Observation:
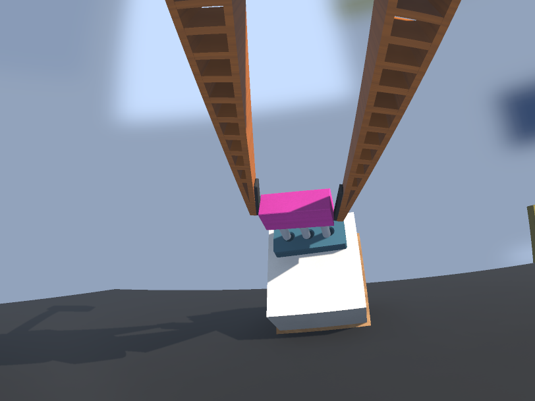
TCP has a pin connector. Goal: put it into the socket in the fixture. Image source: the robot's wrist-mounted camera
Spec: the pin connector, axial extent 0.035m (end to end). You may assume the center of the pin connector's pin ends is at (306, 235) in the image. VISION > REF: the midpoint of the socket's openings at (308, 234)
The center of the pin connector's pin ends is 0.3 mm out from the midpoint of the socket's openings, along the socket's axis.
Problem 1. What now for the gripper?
Roll the pin connector 5 deg counterclockwise, as seen from its back end. Shift the pin connector 1.4 mm right and 0.7 mm away from the camera. Then guide it straight in.

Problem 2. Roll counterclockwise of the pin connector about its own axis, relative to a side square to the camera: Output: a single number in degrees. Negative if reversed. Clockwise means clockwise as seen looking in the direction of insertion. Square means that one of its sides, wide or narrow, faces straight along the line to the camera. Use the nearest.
-20

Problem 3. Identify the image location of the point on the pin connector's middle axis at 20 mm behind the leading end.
(299, 217)

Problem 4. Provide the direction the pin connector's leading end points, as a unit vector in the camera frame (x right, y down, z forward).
[0.25, 0.54, 0.81]

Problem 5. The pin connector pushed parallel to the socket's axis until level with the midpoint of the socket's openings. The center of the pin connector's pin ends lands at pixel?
(306, 235)

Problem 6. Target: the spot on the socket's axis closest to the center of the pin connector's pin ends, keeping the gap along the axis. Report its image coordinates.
(308, 233)
